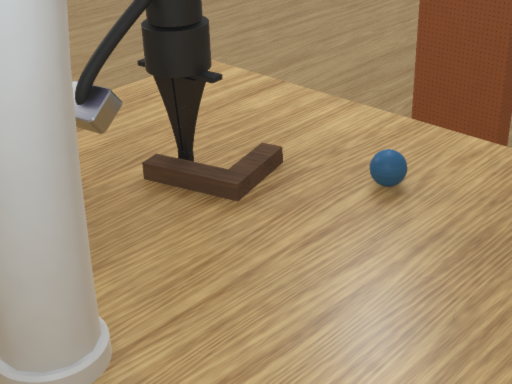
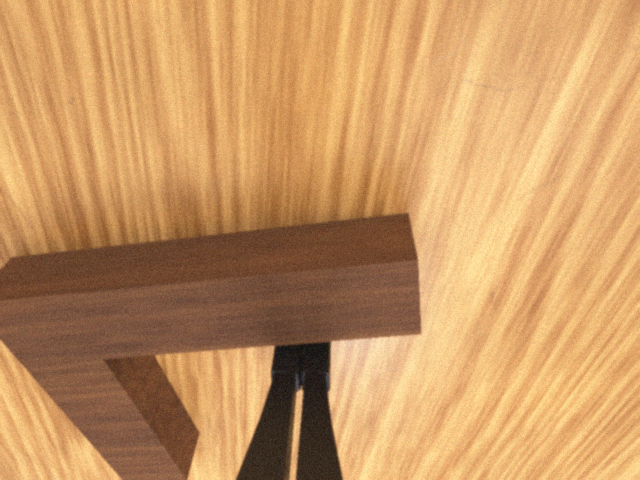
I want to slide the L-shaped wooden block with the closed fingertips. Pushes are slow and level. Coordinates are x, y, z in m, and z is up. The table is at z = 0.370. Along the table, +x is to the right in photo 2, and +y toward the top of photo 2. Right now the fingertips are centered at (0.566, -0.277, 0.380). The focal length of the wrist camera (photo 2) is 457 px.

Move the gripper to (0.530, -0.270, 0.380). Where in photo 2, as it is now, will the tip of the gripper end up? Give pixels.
(188, 315)

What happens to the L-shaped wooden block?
It slides, and turns counterclockwise by about 10° (seen from above).

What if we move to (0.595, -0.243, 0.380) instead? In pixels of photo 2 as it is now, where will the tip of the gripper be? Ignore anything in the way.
(409, 252)
